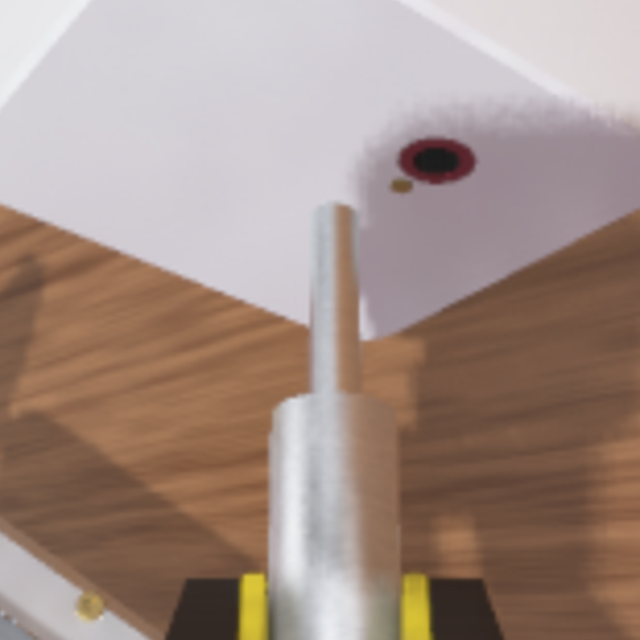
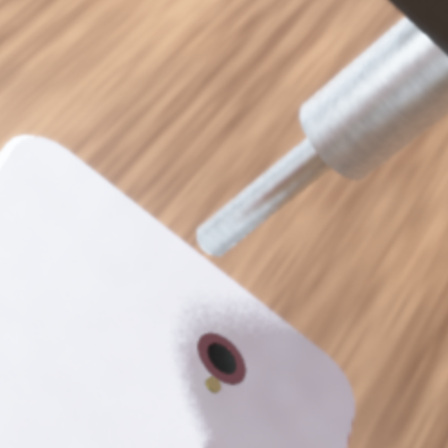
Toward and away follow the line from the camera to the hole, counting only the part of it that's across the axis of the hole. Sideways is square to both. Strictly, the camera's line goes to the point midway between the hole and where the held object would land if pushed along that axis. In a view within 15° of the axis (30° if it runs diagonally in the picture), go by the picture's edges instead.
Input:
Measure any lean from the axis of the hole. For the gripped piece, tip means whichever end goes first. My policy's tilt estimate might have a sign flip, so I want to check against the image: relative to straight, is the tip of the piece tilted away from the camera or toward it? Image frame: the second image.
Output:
The tip is tilted toward the camera.
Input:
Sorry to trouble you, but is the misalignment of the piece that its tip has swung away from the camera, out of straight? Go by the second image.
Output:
No
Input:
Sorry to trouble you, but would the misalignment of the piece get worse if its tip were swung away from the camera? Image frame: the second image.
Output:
No
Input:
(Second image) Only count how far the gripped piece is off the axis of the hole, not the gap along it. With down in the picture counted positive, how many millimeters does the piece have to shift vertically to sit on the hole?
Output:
10.7 mm
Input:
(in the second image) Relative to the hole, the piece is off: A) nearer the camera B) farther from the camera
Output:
A
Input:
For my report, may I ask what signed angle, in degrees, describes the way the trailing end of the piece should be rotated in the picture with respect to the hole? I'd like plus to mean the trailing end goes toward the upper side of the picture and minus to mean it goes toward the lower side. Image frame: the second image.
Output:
+4°
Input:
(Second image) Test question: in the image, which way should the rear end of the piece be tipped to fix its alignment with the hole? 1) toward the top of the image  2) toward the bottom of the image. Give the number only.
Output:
1
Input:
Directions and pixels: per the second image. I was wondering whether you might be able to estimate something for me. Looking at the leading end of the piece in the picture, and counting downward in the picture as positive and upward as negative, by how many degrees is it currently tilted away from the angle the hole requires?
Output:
-4°
